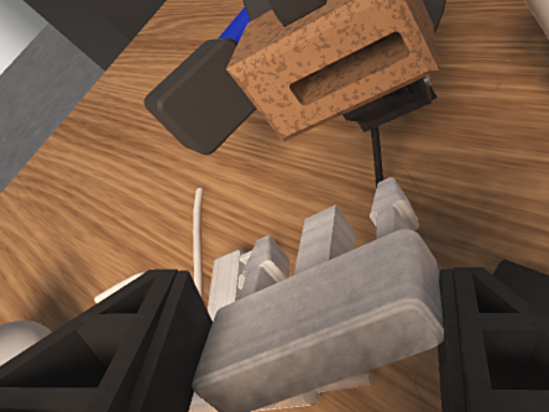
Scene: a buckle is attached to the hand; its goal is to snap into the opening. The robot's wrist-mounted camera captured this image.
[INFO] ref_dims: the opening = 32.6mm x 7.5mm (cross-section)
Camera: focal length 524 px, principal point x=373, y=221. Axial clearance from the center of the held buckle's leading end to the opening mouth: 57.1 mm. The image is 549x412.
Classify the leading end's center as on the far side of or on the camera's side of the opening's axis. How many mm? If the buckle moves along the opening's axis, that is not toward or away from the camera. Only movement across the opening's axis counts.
camera's side, 1 mm

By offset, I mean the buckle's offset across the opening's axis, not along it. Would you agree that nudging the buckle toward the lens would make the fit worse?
Yes

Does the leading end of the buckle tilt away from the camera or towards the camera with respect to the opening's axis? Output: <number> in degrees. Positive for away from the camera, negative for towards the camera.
+7

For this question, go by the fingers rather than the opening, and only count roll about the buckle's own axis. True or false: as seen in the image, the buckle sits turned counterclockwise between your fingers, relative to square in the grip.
True

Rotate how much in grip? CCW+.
-28°

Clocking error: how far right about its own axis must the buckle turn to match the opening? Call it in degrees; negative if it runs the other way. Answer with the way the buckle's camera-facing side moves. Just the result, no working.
+2

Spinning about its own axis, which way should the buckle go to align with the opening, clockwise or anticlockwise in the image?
It should go clockwise.
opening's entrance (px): x=347, y=70
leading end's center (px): x=330, y=223
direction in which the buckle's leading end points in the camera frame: [0.02, -0.60, 0.80]
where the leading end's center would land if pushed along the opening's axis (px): x=349, y=67
